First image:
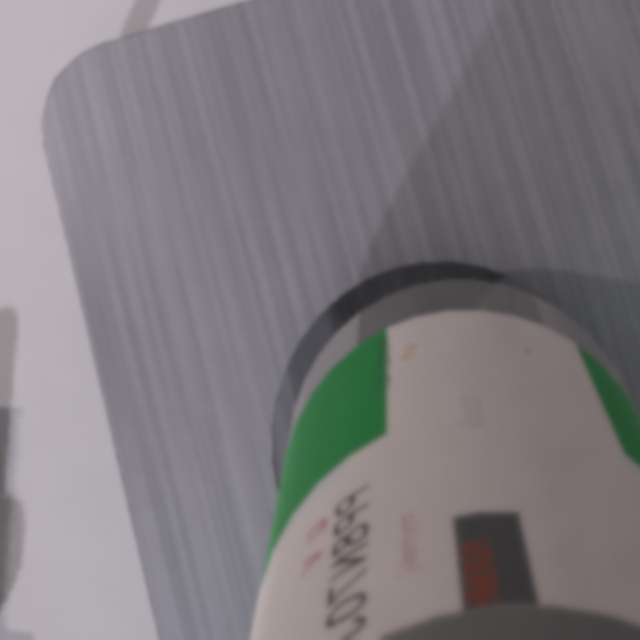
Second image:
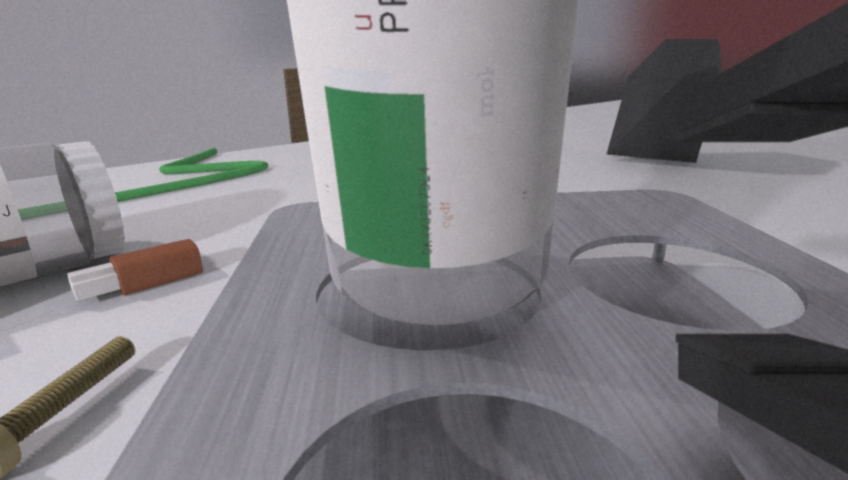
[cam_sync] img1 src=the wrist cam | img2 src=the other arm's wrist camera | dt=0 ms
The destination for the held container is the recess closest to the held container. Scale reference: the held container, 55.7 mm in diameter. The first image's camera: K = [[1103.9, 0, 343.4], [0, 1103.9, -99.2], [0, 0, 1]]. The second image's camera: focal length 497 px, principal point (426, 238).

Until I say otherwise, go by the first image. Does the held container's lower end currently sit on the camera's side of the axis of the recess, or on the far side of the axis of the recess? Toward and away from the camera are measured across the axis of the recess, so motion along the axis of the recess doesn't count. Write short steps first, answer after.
The first image: leading end at (462, 448), recess at (444, 442)
The second image: leading end at (438, 260), recess at (428, 286)
Let g be the gap along the axis, d the offset away from the first image's camera, and s the offset to the right in the first image
s ≈ 2.7 mm
In the first image it looks 1.3 mm out along the axis: 0.28 g + 0.96 d - 0.02 s = 1.3
In the second image it looks 6.8 mm out along the axis: 0.89 g - 0.46 d - 0.02 s = 6.8
Solving: g = 7.3 mm, d = -0.7 mm
Answer: camera's side
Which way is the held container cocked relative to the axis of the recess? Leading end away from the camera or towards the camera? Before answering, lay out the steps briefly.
Leading end at (462, 448)
30 mm back along its center line: (477, 555)
If it were straight, that would be at (475, 518)
The difference has a component of 37.2 px away from the camera
At about 8.09 px/mm, that's 37.2 / 8.09 = 4.6 mm
Its rear end leans asin(4.6 / 30) = 9° that way, so its leading end points towards the camera
Answer: towards
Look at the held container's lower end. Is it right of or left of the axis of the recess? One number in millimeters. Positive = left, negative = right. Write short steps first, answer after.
Leading end at (462, 448), recess at (444, 442)
Gap along the axis ≈ 7.3 mm
Pushed straight in, it lands at (460, 434)
Its miss has a component of 16.2 px right
Scale that way ≈ 5.96 px/mm
Offset = 16.2 / 5.96 = 2.7 mm
Answer: -2.7
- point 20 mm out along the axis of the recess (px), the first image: (450, 483)
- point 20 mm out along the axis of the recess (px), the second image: (427, 215)
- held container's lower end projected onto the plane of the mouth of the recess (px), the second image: (438, 285)
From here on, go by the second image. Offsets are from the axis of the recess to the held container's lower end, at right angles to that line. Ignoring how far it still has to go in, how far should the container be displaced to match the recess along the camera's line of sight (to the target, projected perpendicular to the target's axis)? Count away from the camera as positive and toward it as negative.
-0.7 mm
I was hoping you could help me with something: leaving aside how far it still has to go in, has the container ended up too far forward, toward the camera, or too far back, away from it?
back
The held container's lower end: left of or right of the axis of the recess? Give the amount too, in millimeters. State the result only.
2.7 mm right
